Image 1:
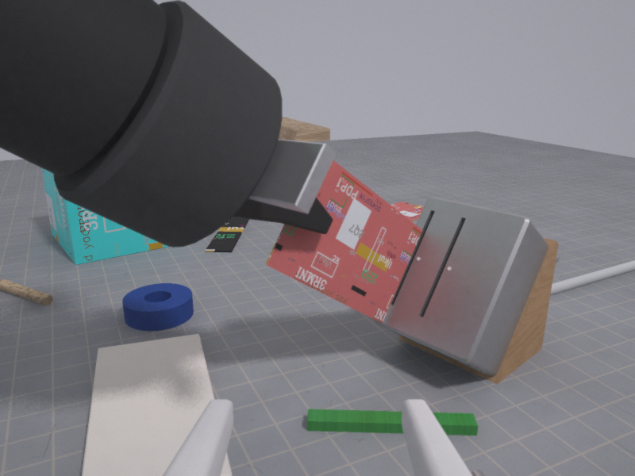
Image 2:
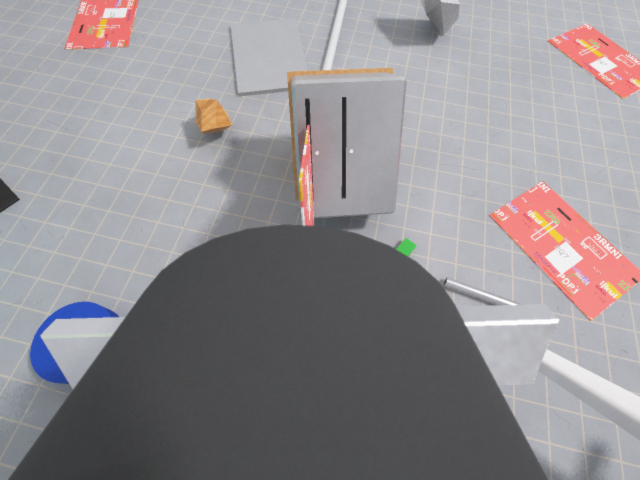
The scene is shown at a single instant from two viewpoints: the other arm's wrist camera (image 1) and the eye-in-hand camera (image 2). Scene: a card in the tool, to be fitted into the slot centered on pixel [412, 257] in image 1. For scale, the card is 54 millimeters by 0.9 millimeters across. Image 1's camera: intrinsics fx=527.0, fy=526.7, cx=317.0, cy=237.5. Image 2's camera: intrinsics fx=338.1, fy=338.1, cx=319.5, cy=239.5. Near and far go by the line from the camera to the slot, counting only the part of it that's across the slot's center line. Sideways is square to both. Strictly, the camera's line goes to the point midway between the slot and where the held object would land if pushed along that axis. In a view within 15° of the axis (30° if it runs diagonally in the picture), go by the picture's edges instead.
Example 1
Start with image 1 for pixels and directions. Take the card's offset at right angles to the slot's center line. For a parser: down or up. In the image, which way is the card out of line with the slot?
down
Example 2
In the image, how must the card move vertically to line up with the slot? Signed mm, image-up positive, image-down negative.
+11 mm
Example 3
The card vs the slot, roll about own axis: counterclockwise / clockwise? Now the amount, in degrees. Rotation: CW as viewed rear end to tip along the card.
counterclockwise, 1 degree
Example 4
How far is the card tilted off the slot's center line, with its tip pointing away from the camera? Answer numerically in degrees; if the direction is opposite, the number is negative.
-4
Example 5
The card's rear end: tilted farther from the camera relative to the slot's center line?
yes
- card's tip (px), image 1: (402, 276)
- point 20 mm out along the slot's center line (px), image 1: (394, 243)
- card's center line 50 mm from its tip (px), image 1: (344, 239)
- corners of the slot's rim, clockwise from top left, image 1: (431, 210), (434, 211), (393, 305), (389, 303)
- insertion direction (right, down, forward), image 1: [0.59, 0.37, 0.72]
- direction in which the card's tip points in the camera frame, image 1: [0.64, 0.39, 0.66]
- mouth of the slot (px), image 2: (309, 153)
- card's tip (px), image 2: (311, 175)
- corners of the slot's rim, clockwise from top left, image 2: (304, 98), (309, 98), (313, 200), (309, 200)
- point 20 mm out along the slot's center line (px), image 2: (311, 164)
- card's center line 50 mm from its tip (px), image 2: (308, 213)
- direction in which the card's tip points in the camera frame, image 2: [0.00, -0.49, 0.87]
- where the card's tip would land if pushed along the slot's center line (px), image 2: (310, 174)
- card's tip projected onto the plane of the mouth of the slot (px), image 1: (403, 277)
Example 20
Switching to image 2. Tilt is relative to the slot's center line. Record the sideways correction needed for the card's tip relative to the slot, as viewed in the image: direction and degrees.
Left, 4°
